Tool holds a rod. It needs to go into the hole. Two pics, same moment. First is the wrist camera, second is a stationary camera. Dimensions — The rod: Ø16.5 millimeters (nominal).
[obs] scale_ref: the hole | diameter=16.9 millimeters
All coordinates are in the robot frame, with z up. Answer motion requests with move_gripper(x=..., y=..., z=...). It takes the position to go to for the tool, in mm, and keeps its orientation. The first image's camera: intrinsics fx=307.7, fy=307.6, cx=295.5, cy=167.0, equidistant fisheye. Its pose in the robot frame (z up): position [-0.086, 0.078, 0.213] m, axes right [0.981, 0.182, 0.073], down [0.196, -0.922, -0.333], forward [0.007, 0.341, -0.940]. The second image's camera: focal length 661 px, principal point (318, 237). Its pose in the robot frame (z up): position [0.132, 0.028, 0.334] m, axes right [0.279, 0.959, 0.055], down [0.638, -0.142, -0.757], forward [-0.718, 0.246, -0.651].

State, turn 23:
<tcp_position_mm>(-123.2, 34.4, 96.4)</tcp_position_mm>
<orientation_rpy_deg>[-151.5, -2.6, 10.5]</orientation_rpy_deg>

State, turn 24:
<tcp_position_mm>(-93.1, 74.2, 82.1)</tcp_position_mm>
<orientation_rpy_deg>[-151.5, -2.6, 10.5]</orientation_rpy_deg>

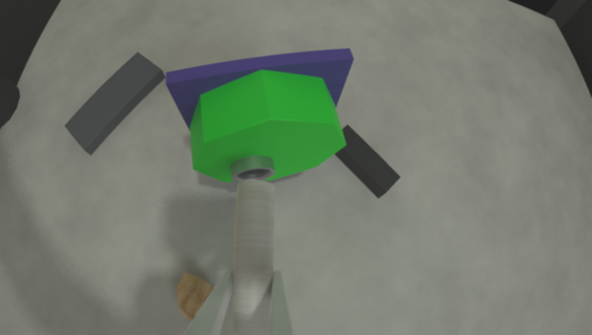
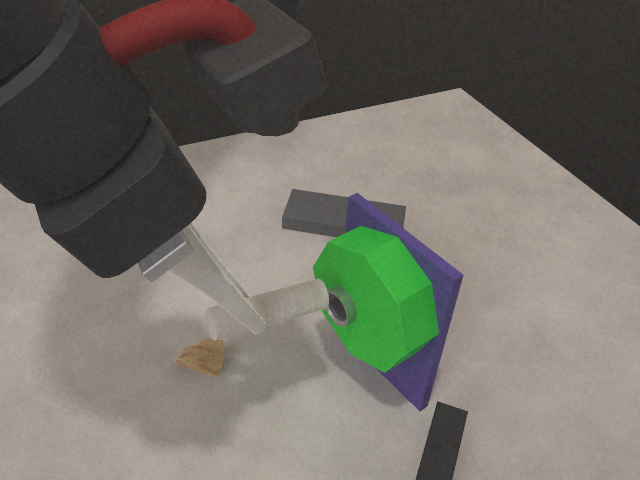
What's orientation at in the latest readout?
[-151.5, -2.6, 10.5]

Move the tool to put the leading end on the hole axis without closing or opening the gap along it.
move_gripper(x=-93.5, y=74.0, z=63.2)

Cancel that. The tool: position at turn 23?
(-123.2, 34.4, 96.4)

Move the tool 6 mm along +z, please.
move_gripper(x=-93.1, y=74.2, z=88.1)
